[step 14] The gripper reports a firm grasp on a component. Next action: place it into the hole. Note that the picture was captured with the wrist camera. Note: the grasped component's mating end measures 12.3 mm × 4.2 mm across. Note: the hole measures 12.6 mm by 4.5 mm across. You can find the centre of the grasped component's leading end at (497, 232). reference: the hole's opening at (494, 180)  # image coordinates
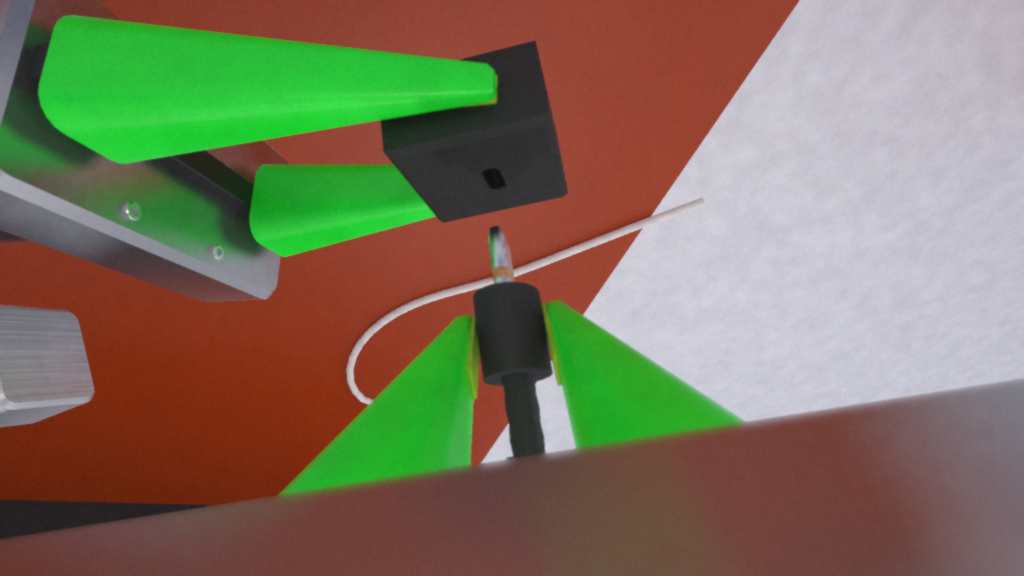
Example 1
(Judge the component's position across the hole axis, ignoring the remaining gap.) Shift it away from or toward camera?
Toward

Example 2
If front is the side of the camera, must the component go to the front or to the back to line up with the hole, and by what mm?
To the front, 1.4 mm.

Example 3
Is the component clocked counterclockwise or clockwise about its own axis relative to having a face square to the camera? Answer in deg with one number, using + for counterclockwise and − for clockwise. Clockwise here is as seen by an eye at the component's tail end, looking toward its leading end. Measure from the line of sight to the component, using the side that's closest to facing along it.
9

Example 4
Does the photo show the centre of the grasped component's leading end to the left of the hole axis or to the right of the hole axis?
Left
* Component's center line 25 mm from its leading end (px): (510, 321)
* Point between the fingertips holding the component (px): (510, 321)
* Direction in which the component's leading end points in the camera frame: [-0.15, -0.94, 0.29]
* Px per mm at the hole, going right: 3.6
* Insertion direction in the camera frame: [-0.15, -0.94, 0.29]
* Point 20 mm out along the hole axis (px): (504, 247)
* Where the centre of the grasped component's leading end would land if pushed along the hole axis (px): (490, 183)
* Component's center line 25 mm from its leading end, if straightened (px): (510, 321)
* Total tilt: 0 degrees
